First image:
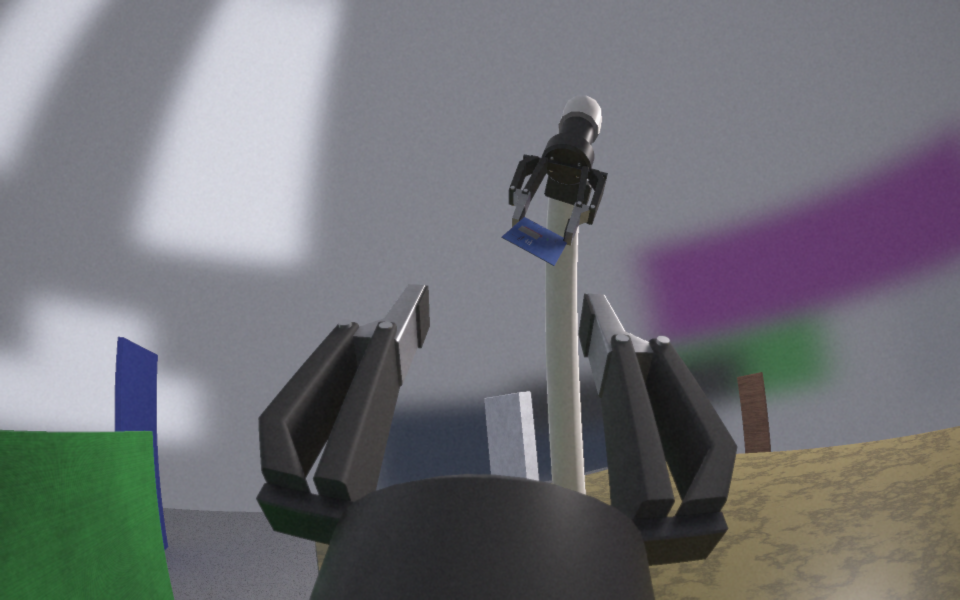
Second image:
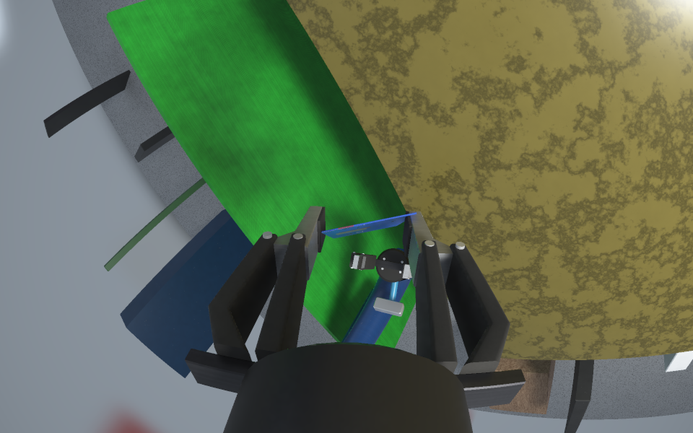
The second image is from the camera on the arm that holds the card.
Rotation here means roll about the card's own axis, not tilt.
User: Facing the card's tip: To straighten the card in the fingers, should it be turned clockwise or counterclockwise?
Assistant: Counterclockwise
